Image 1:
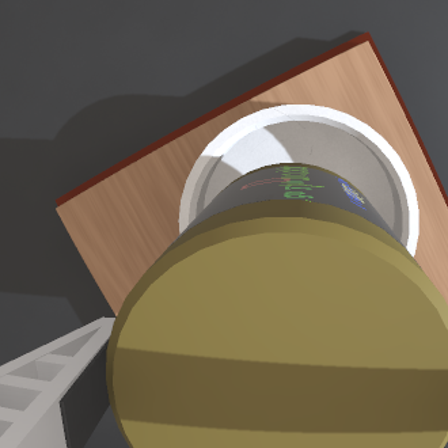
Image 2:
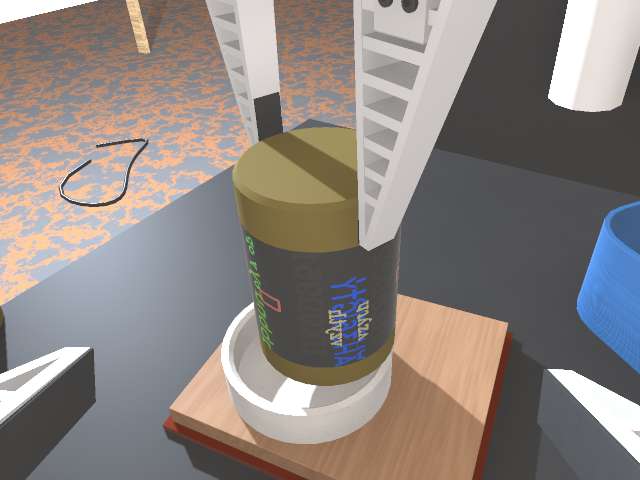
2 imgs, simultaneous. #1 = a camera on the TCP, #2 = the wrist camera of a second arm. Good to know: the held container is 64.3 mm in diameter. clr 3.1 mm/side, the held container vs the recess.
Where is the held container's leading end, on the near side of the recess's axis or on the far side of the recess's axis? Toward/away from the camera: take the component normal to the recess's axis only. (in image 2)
far side
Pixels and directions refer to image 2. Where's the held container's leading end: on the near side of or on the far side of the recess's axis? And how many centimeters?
far side, 0.4 cm
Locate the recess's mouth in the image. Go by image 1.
[299, 227]
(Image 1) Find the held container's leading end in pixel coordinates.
[291, 257]
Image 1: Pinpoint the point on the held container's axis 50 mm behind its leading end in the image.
[288, 312]
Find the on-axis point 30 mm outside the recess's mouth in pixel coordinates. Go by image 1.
[299, 250]
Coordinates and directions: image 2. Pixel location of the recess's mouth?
[306, 341]
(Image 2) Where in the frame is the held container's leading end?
[327, 333]
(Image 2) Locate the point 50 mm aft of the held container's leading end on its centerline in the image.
[322, 251]
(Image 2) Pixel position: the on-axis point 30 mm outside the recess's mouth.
[302, 294]
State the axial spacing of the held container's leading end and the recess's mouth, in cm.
0.0 cm
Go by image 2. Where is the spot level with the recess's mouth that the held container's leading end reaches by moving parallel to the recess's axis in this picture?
[327, 334]
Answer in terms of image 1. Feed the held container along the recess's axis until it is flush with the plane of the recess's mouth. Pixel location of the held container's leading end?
[291, 257]
